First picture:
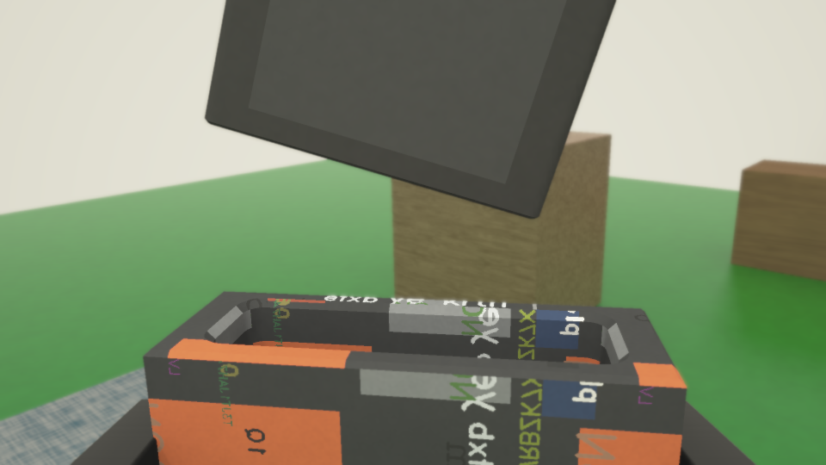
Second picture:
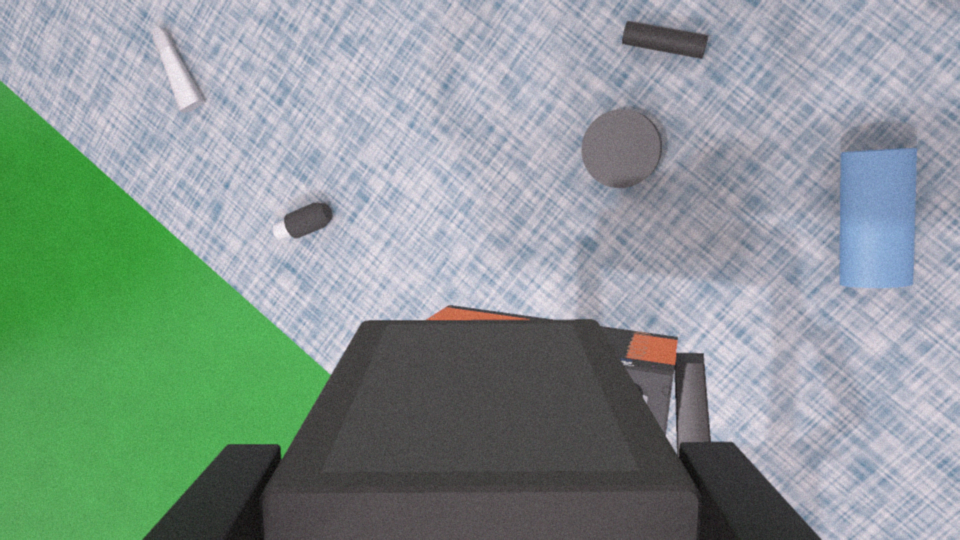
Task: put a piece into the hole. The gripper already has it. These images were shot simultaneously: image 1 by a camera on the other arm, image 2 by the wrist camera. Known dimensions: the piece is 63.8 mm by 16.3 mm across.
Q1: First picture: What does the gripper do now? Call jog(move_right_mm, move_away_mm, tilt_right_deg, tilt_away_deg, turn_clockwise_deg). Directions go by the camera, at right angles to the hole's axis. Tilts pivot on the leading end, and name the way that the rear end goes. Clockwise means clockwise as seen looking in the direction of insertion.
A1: jog(6.0, -21.7, -16, 4, 4)
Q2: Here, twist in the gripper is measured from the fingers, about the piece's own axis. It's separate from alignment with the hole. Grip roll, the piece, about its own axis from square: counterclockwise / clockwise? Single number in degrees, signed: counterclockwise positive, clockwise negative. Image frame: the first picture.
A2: 0
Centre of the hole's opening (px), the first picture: (412, 326)
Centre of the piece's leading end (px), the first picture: (375, 164)
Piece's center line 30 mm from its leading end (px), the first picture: (418, 4)
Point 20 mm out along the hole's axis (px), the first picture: (411, 211)
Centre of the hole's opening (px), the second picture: (529, 396)
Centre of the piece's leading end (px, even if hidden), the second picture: (479, 348)
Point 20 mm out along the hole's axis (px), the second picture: (513, 420)
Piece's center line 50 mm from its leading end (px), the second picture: (480, 424)
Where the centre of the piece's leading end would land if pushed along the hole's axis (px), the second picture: (503, 326)
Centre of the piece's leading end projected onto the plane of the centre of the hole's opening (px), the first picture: (379, 285)
